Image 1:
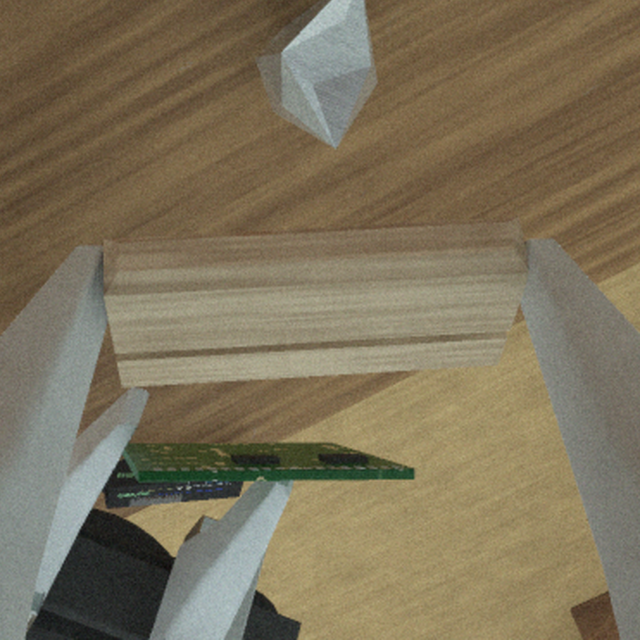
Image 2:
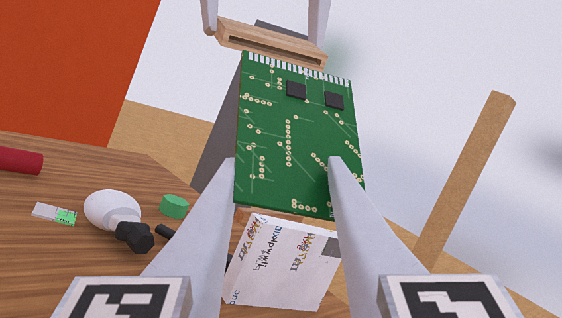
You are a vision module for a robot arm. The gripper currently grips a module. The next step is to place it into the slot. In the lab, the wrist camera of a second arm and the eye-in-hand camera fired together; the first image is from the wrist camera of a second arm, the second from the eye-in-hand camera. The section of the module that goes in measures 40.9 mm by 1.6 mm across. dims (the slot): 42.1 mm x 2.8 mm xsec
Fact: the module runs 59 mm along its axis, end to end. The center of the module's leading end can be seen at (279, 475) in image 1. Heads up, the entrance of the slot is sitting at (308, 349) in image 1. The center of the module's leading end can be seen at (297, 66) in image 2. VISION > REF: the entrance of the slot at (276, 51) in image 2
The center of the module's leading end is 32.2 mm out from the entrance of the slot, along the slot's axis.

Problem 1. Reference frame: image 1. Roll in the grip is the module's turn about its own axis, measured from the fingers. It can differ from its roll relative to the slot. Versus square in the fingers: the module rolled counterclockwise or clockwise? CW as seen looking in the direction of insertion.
clockwise
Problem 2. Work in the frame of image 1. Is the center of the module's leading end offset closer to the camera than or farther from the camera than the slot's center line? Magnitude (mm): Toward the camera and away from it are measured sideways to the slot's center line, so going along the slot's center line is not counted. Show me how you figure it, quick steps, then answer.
Image 1: leading end at (279, 475), slot at (308, 349)
Image 2: leading end at (297, 66), slot at (276, 51)
Let g be the gap along the axis, d the offset away from image 1's camera, and s the offset to the right in image 1
s ≈ -2.9 mm
In image 1 it looks 18.5 mm out along the axis: 0.47 g - 0.88 d - 0.02 s = 18.5
In image 2 it looks 9.0 mm out along the axis: 0.41 g + 0.54 d + 0.74 s = 9.0
Solving: g = 32.2 mm, d = -3.8 mm
So: closer, 3.8 mm
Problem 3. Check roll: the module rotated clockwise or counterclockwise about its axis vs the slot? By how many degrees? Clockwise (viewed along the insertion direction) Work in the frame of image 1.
counterclockwise, 2 degrees
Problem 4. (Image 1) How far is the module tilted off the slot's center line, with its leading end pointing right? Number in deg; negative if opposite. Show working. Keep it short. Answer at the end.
Leading end at (279, 475)
50 mm back along its center line: (234, 450)
If it were straight, that would be at (274, 582)
The difference has a component of 49.4 px left
At about 5.48 px/mm, that's 49.4 / 5.48 = 9.0 mm
Its tail end leans asin(9.0 / 50) = 10° that way, so its leading end points right
So: 10
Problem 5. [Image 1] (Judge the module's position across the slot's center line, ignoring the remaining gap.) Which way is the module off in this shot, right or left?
It's off to the left.
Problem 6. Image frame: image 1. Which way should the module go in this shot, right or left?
It should go right.
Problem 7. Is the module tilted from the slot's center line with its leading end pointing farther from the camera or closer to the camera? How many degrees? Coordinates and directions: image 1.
closer, 27 degrees
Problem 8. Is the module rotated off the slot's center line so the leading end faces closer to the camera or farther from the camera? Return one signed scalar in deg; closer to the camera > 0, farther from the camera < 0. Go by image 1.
27
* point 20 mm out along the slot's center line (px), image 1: (303, 417)
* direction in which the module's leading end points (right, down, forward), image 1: [0.16, -0.11, -0.98]
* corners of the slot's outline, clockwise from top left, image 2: (229, 35), (322, 59), (319, 65), (227, 41)
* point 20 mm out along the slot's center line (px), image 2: (292, 66)
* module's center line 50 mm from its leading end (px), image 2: (302, 186)
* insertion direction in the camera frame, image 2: [-0.29, -0.48, 0.83]
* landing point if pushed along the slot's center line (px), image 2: (271, 41)
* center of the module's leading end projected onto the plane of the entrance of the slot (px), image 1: (283, 375)
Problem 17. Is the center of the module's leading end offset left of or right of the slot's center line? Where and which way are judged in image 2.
left
